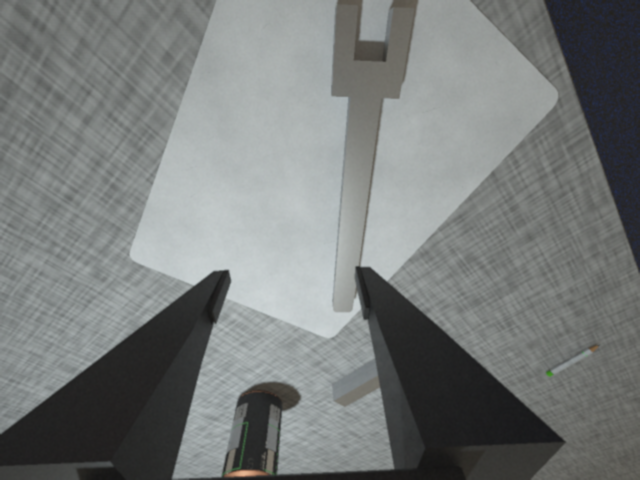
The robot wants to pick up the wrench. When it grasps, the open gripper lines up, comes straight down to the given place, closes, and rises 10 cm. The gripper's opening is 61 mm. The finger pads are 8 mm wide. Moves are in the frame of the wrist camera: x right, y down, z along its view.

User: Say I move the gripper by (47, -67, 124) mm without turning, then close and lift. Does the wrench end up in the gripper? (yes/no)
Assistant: yes

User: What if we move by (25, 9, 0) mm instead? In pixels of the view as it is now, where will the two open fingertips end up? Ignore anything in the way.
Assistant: (282, 294) and (405, 290)

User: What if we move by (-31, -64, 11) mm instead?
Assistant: (179, 152) and (294, 150)

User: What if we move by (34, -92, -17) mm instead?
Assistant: (296, 67) and (436, 66)

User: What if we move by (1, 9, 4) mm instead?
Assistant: (234, 291) and (355, 288)

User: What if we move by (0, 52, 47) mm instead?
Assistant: (253, 344) and (345, 341)

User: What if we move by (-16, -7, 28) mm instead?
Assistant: (218, 256) and (322, 254)

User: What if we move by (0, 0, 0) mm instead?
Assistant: (231, 275) and (355, 271)
